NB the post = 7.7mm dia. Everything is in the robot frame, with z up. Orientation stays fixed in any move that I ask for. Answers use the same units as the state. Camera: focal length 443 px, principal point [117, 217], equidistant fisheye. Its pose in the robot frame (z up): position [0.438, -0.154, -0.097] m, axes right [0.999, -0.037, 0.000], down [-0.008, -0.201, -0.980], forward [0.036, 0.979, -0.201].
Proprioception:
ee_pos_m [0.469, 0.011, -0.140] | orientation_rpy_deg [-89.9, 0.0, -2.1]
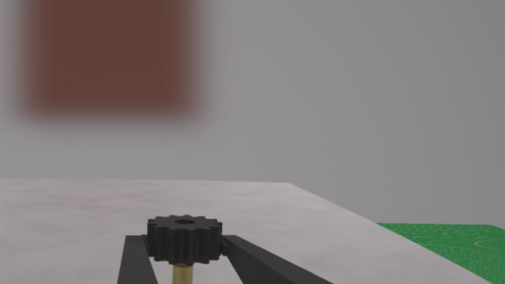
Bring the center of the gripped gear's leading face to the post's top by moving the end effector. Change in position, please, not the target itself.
[0.000, 0.000, -0.004]
